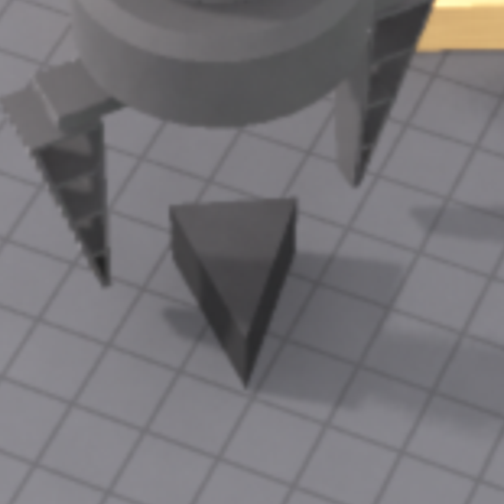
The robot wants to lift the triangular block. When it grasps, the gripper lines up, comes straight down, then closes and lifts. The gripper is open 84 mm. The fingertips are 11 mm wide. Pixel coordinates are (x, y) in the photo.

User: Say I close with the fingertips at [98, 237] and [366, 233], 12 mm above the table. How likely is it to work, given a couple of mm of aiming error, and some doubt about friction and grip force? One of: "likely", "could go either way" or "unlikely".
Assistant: likely
